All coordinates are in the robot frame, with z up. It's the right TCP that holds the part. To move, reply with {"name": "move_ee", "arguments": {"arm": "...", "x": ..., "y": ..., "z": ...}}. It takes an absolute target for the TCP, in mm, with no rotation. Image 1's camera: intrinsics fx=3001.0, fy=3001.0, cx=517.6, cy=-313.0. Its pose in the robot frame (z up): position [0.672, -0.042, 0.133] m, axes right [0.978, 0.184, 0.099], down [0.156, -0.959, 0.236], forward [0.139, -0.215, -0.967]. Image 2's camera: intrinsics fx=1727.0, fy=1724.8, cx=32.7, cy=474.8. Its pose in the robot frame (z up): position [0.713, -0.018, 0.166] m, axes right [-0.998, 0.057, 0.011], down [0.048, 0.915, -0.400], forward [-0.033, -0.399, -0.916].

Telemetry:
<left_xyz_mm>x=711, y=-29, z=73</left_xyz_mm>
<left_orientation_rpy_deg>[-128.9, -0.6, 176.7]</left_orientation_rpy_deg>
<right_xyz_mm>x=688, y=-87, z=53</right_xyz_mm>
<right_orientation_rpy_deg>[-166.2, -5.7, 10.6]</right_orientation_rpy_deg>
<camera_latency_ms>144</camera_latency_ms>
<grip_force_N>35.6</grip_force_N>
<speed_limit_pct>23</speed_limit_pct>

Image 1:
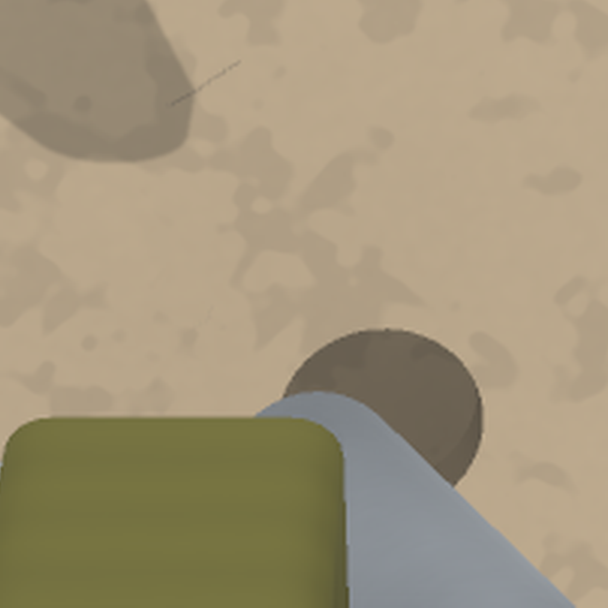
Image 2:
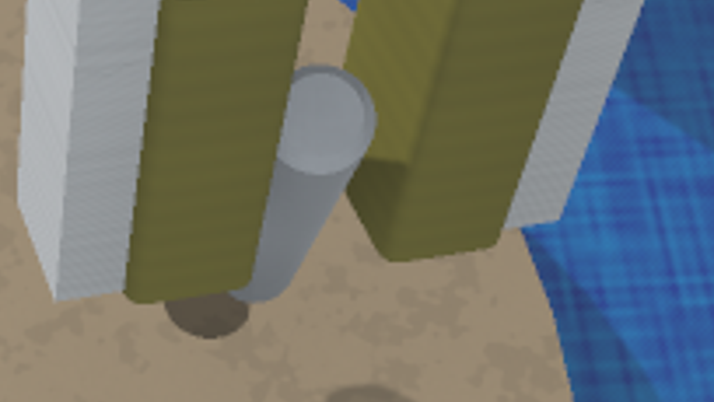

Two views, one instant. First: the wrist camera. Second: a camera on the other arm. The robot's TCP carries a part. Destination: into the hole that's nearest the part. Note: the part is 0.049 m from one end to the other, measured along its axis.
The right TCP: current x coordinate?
688
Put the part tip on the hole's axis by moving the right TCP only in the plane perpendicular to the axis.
{"name": "move_ee", "arguments": {"arm": "right", "x": 692, "y": -88, "z": 53}}
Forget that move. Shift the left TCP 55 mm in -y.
{"name": "move_ee", "arguments": {"arm": "left", "x": 711, "y": -84, "z": 73}}
